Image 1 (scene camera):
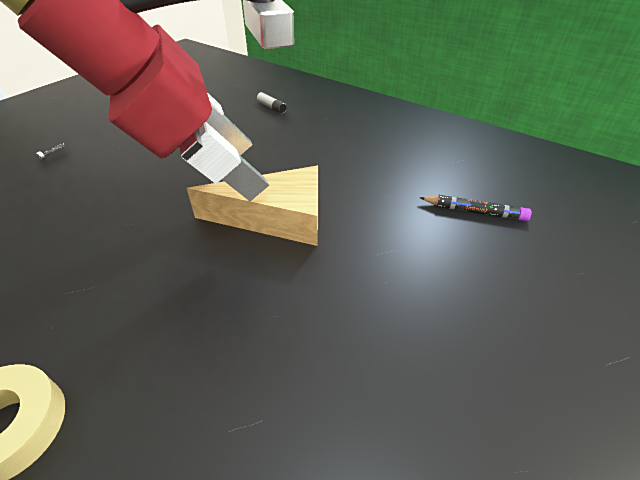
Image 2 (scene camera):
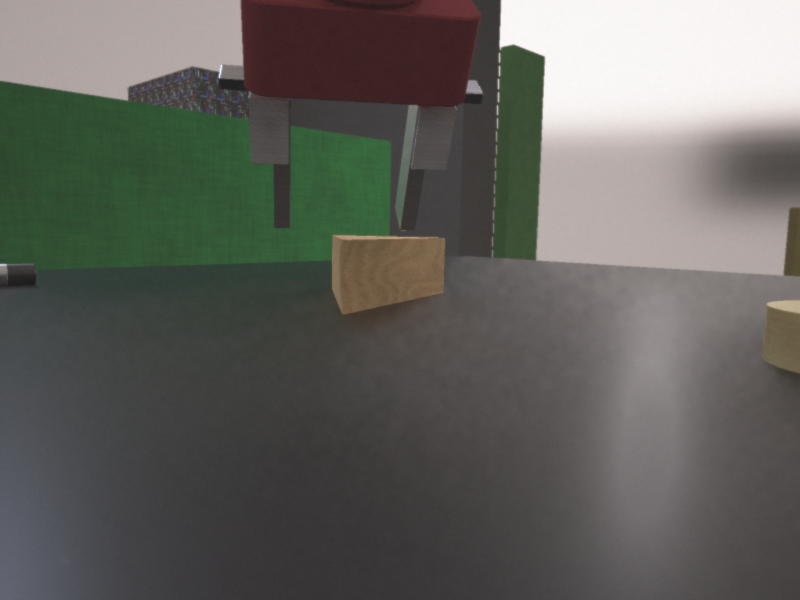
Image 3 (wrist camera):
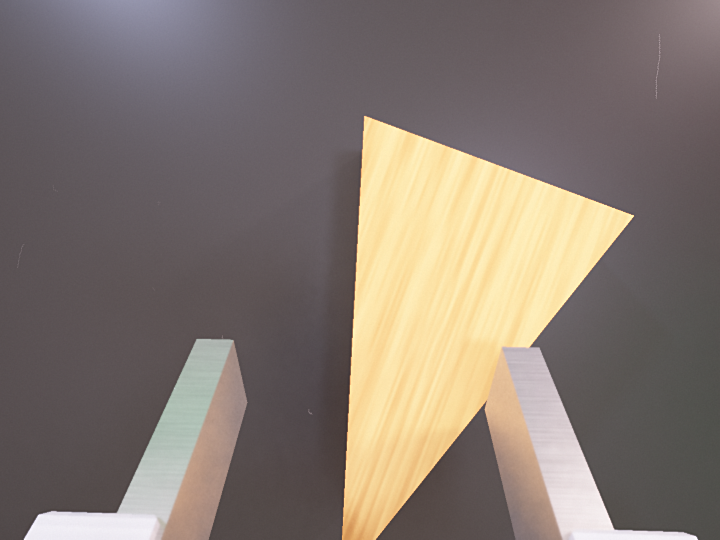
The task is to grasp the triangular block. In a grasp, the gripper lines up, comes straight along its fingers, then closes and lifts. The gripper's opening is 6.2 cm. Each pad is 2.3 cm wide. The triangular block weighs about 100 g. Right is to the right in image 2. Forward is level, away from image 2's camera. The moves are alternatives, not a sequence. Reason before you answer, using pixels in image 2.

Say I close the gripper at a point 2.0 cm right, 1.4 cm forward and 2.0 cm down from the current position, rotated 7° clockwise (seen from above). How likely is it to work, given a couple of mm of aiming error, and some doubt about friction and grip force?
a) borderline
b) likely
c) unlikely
Open fingertips: (328, 252) and (431, 254)
Their height above the table: 2.7 cm
Way in: clear.
The fingers overlap it by 2.0 cm from their tips.
Width at the pads: 5.4 cm
Once gripped, the pads press on it about 20° from head-on.
Weight: about 100 g
Center of mass: (375, 267)
The pads can hold that.
Answer: b

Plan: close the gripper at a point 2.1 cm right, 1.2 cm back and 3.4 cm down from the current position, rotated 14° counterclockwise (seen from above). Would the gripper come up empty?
Open fingertips: (327, 280) and (428, 279)
Their height above the table: 1.3 cm
Way in: a finger hits the triangular block at (342, 239).
Answer: Yes

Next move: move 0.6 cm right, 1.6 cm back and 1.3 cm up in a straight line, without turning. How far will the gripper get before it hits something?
Path of the gripper's tip: (344, 218) to (353, 194)
Height above the table: 4.7 cm to 6.1 cm
Nothing is in the way.
Answer: All the way

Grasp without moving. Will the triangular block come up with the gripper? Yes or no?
Open fingertips: (289, 217) and (397, 219)
Their height above the table: 4.7 cm
Way in: clear.
Between the pads: nothing. They close 0.5 cm short of it.
Answer: No

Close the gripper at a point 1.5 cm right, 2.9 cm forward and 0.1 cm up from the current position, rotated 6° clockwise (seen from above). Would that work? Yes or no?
Open fingertips: (321, 216) and (421, 218)
Their height above the table: 4.9 cm
Way in: clear.
Between the pads: nothing. They close 0.7 cm short of it.
Answer: No

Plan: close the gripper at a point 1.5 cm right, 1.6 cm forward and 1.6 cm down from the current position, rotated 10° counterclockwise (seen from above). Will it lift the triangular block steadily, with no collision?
Open fingertips: (321, 245) and (419, 246)
Their height above the table: 3.1 cm
Way in: a finger hits the triangular block at (423, 238).
Answer: No
